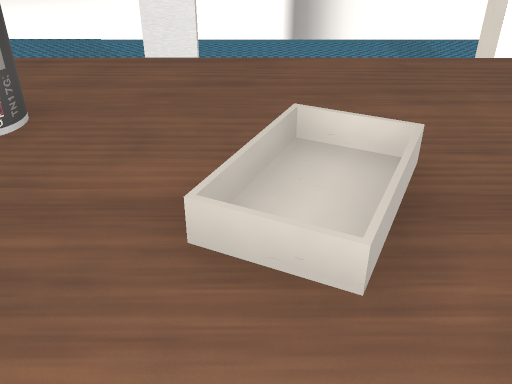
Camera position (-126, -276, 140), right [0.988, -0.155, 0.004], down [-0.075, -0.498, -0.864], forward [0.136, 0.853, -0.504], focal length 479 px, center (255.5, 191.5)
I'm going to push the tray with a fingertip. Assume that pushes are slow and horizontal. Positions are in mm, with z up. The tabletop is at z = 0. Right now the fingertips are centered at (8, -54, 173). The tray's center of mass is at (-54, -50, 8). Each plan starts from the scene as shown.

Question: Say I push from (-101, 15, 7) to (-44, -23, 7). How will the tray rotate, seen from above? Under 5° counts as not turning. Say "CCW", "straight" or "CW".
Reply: CW

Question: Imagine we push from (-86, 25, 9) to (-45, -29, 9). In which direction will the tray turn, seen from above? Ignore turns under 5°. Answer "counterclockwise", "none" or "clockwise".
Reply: clockwise

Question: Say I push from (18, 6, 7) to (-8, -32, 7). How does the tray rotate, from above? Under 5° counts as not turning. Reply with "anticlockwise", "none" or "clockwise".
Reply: clockwise

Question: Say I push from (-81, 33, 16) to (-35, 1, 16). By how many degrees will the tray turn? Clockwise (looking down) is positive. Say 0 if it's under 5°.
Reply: 20

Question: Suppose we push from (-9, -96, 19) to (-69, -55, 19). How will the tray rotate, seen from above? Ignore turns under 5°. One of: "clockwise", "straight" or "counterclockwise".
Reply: clockwise
